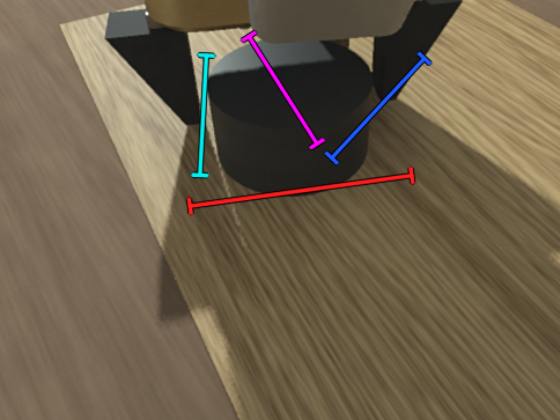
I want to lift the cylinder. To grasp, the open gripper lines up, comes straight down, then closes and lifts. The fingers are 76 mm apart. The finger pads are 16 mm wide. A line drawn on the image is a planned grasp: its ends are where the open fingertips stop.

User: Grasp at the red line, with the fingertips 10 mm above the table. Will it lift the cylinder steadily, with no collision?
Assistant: No.
